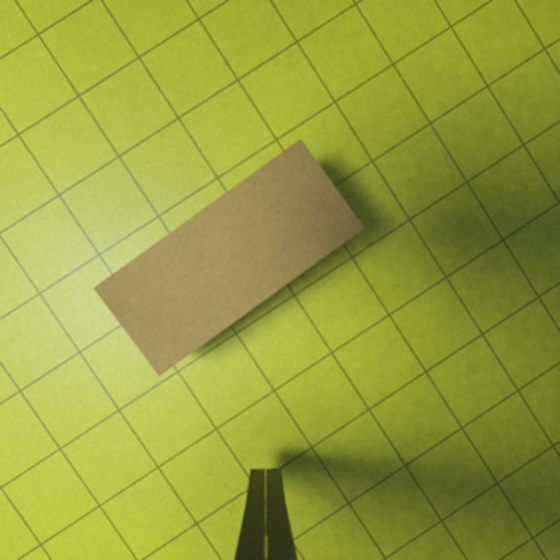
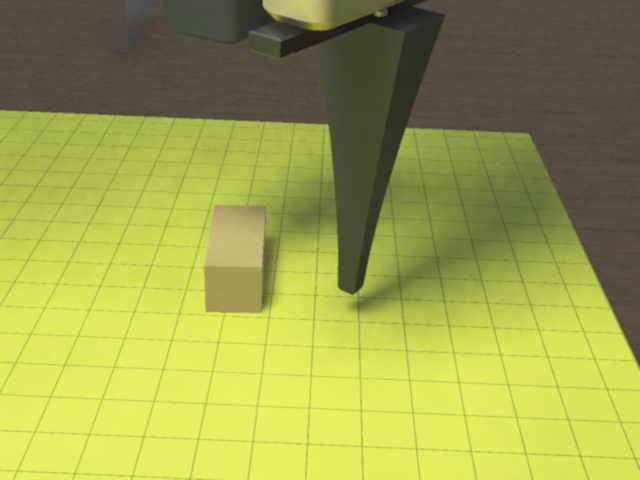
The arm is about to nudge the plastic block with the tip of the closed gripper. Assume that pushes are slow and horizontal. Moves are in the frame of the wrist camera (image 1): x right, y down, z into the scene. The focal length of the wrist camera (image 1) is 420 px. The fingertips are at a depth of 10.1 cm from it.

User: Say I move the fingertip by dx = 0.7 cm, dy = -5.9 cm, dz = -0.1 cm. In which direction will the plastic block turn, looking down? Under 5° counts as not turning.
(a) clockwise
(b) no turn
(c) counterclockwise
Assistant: c
